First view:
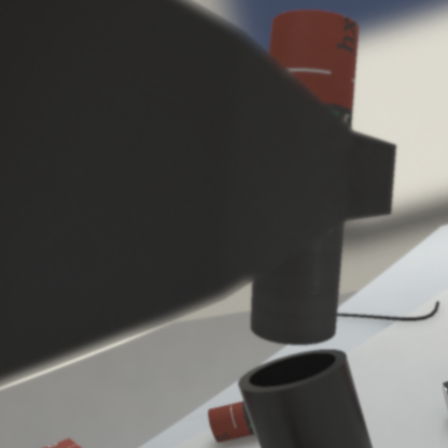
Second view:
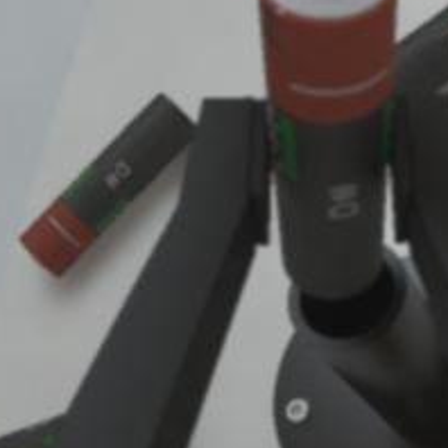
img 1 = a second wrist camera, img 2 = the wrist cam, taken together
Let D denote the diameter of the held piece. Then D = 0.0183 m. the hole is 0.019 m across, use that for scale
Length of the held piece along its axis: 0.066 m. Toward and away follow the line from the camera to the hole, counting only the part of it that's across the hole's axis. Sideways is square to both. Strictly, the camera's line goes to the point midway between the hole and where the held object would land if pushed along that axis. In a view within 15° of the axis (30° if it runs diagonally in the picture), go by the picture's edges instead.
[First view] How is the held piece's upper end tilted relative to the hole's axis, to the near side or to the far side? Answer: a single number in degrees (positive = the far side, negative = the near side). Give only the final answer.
-10
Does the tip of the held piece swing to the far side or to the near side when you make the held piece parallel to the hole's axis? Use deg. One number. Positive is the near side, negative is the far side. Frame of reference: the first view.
10
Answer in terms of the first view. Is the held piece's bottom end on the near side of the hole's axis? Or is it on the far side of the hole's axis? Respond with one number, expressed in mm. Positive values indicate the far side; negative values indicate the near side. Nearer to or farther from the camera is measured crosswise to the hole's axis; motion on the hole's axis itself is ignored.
3
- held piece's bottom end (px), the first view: (293, 330)
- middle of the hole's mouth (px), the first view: (292, 368)
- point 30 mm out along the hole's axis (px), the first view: (253, 231)
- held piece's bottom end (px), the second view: (332, 257)
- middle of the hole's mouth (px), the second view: (345, 292)
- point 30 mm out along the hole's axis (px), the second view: (284, 214)
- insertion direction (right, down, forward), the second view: [0.34, 0.51, 0.79]
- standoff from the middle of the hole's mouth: 7 mm
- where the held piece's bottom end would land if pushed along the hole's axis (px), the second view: (345, 274)
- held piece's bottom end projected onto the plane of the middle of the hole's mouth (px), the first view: (302, 362)
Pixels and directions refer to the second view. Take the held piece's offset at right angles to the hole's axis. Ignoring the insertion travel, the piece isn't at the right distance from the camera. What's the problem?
It's too far from the camera.
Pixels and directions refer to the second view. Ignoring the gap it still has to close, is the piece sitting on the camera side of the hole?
No
